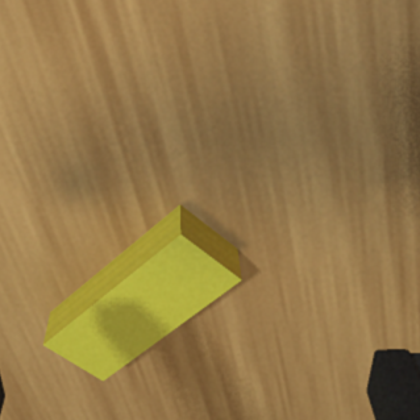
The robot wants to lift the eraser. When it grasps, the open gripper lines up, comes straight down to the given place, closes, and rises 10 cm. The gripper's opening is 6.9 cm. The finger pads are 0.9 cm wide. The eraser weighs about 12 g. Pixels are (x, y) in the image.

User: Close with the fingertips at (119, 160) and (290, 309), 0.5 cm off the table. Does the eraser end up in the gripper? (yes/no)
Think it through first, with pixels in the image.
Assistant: Way in: clear.
The fingers overlap it by 0.8 cm from their tips.
Width at the pads: 2.1 cm
Once gripped, the pads press on it head-on.
Weight: about 12 g
Center of mass: (139, 297), 2.6 cm horizontally from the middle of where it's gripped
The pads can hold that.
Answer: yes
